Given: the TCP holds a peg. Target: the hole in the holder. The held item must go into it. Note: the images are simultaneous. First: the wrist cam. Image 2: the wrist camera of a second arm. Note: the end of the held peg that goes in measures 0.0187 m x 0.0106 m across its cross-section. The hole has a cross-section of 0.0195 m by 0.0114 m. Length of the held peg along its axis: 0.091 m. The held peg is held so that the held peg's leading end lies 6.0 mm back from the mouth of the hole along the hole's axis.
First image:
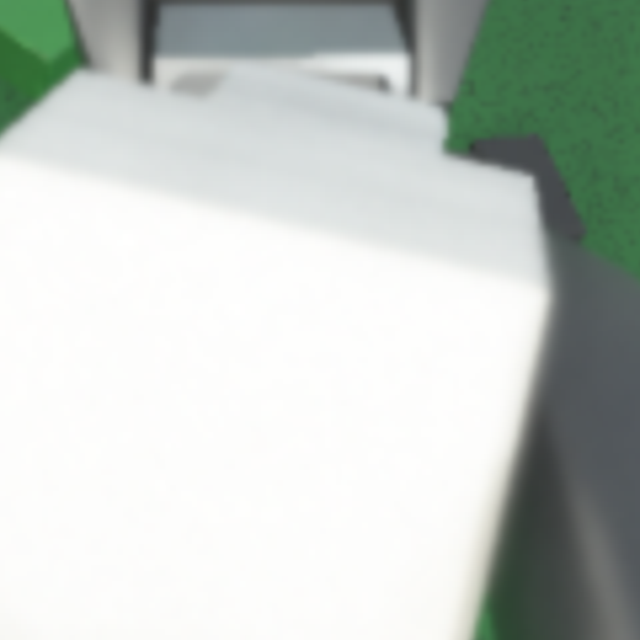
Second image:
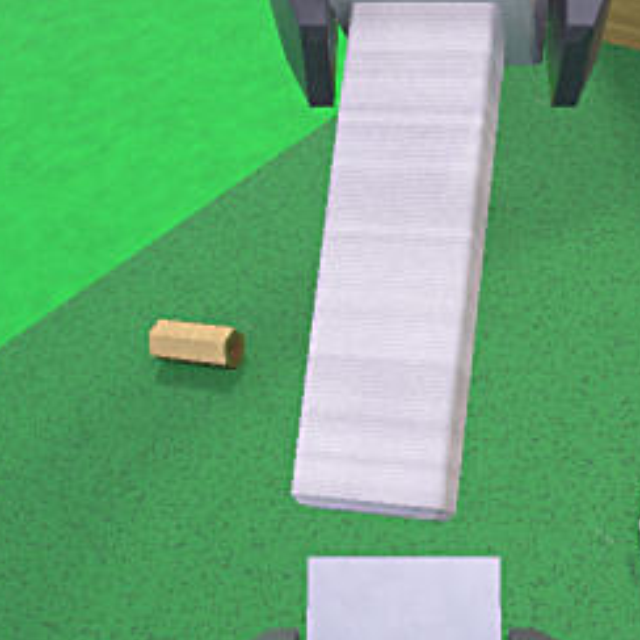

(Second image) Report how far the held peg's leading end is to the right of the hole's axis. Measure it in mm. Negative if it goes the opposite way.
-3.7
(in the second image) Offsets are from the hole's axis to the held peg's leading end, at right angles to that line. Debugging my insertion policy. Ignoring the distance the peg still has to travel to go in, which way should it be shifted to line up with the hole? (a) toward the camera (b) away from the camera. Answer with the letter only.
b
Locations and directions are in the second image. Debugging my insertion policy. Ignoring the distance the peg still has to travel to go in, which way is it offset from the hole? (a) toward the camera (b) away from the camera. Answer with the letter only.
a
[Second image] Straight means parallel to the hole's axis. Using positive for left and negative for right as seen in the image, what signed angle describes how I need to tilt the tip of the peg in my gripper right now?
-6°
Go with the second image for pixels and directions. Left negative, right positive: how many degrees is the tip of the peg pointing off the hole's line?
-6°
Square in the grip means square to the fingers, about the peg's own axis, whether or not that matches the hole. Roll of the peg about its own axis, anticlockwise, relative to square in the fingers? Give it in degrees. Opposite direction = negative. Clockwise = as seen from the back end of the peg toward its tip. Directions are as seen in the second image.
-13
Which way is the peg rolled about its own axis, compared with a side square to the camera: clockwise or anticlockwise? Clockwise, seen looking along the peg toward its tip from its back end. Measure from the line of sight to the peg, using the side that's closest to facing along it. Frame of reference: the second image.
Clockwise
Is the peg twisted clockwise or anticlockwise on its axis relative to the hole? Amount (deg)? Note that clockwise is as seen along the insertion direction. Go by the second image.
Clockwise, 12°
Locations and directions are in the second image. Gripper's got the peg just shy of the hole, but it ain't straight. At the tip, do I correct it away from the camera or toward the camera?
Toward
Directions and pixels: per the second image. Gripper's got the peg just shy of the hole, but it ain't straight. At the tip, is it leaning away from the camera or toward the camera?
Away
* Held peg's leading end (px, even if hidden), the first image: x=327, y=141
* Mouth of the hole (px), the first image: x=281, y=134
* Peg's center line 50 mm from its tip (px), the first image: x=276, y=284
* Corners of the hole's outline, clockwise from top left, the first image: x=170, y=72, x=393, y=70, x=392, y=197, x=171, y=198
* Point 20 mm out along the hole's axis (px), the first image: x=289, y=207
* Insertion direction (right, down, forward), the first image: [0.02, -0.14, 0.99]
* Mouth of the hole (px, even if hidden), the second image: x=403, y=563
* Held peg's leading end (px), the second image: x=373, y=512
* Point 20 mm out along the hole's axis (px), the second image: x=403, y=404
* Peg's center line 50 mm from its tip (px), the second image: x=418, y=121
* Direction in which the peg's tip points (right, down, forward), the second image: [-0.11, 0.99, -0.12]
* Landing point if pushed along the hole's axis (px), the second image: x=373, y=562
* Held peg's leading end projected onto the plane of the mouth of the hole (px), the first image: x=323, y=120
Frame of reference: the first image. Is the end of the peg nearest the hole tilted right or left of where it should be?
right
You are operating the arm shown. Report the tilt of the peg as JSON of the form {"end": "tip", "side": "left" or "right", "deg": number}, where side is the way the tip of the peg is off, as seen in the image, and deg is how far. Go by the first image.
{"end": "tip", "side": "right", "deg": 6}
